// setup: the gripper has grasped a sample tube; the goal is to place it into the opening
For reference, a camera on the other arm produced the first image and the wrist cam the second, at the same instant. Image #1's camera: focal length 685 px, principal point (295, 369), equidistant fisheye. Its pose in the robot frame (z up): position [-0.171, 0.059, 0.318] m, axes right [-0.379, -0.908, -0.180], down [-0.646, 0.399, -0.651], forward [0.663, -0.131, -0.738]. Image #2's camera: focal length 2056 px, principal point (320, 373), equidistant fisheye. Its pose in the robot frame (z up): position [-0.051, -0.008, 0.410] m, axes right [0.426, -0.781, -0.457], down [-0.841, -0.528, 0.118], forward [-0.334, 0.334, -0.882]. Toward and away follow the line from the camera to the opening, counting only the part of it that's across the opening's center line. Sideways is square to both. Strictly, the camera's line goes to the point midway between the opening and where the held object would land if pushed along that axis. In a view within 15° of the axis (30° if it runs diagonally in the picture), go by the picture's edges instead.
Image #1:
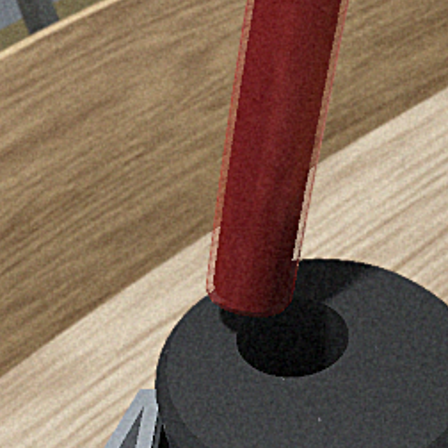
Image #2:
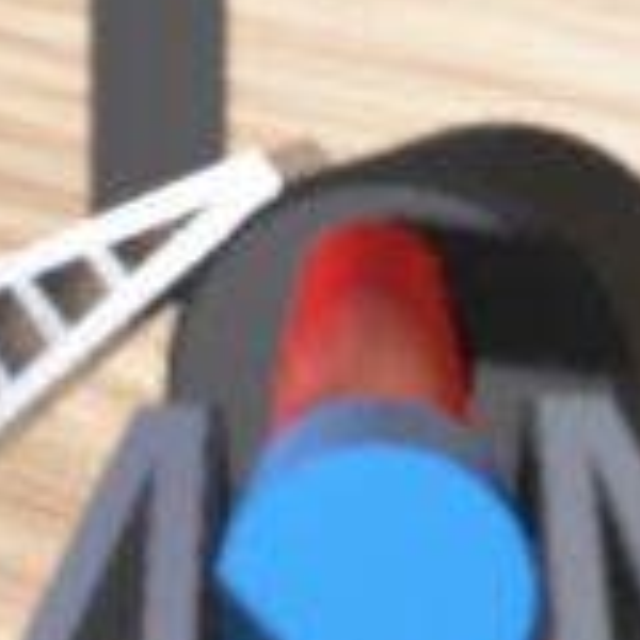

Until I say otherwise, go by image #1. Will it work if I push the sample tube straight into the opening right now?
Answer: No. Swing the sample tube's rear end 13° to the left and 14° nearer to the camera, pivoting on its leading end. Move the sample tube 0.56 cm to the right and 0.47 cm nearer to the camera. Then push it straight in.
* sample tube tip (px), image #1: (247, 298)
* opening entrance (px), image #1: (292, 335)
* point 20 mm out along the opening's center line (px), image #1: (284, 211)
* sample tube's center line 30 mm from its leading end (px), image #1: (283, 78)
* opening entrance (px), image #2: (390, 365)
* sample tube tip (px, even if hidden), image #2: (369, 288)
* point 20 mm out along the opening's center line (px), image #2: (305, 420)
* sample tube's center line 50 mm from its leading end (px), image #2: (372, 433)
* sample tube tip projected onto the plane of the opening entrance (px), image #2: (382, 281)
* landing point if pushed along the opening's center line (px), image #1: (250, 316)
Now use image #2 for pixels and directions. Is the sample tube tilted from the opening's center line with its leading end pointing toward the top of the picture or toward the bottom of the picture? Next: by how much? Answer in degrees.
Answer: up, 10°
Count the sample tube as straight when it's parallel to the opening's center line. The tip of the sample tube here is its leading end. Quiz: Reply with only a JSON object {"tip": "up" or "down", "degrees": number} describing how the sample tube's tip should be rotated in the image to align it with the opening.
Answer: {"tip": "down", "degrees": 10}
